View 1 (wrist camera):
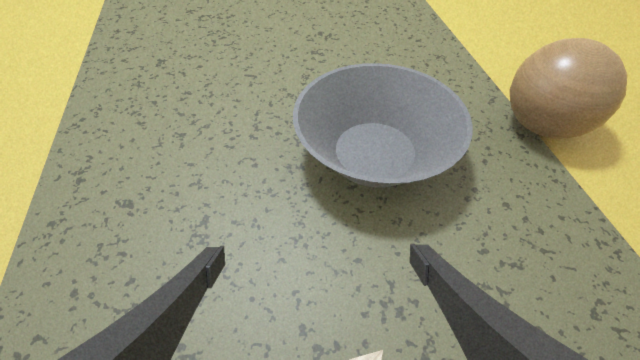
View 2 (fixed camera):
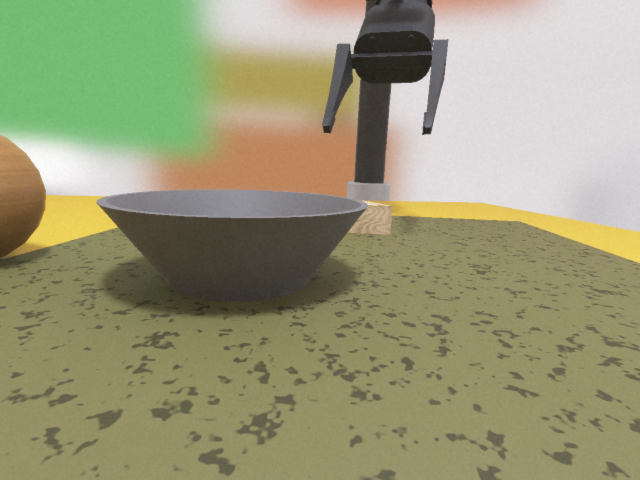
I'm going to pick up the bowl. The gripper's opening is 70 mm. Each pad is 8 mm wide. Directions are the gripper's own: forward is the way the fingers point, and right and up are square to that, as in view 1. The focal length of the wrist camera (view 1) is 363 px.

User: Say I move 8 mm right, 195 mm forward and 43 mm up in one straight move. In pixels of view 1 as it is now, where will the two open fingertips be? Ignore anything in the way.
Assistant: [285, 122] and [364, 121]

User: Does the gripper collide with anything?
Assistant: Yes.

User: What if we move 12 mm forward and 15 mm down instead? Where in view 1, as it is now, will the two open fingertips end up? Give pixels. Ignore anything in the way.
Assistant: [233, 278] and [401, 276]

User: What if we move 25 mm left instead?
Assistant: [158, 255] and [343, 253]

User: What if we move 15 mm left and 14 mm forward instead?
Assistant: [197, 241] and [365, 240]

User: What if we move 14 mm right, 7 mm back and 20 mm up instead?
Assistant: [256, 207] and [456, 205]
